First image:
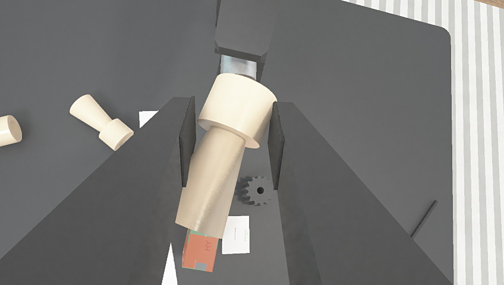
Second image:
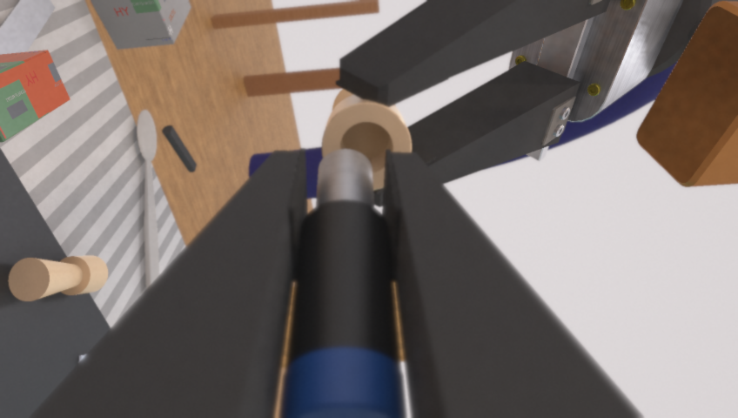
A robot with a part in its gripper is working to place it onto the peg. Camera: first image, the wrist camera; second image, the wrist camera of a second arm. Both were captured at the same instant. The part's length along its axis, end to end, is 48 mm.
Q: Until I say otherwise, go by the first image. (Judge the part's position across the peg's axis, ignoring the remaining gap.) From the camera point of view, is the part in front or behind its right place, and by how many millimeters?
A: In front, 5.0 mm

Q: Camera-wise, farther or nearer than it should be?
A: Nearer

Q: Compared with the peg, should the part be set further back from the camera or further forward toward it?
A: Further back

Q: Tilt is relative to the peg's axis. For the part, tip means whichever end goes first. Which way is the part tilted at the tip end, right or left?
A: Right

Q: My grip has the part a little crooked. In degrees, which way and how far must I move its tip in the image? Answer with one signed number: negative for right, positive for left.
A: 20.1°

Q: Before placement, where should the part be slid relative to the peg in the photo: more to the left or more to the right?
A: It should be slid more to the left.

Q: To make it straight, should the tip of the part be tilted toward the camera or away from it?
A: The tip should be tilted 1.9° toward the camera.

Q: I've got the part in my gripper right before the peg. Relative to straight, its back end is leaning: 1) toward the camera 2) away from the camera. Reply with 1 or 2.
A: 1

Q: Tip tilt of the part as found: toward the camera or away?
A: As found, the tip is tilted 1.9° away from the camera.
